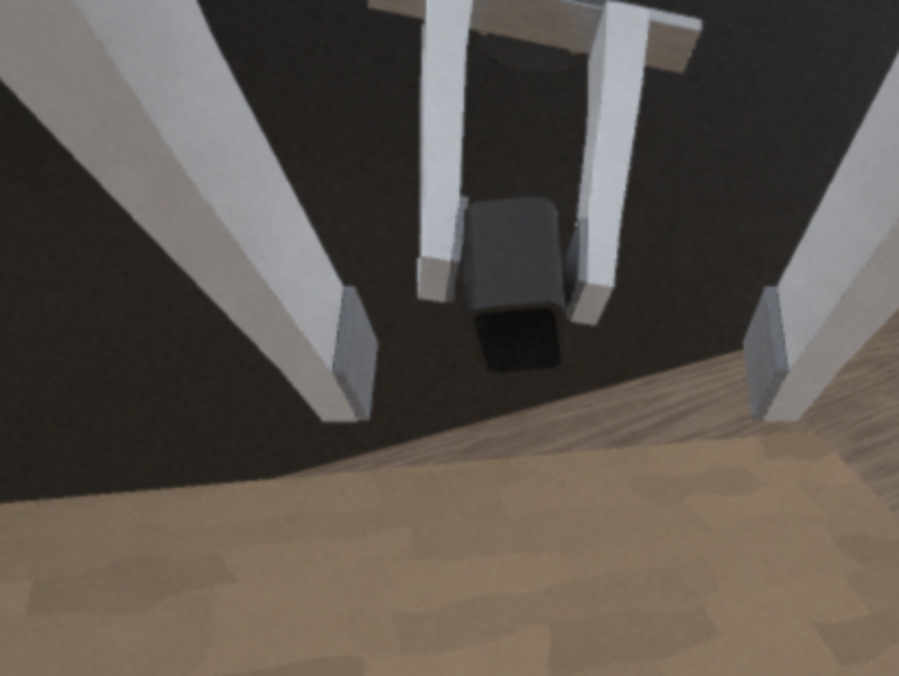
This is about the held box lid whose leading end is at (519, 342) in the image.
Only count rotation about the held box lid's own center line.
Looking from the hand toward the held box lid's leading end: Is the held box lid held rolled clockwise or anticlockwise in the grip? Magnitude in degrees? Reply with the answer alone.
16.0 deg clockwise
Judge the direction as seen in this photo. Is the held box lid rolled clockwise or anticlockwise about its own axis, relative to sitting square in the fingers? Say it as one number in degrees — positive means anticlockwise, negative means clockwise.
16.0
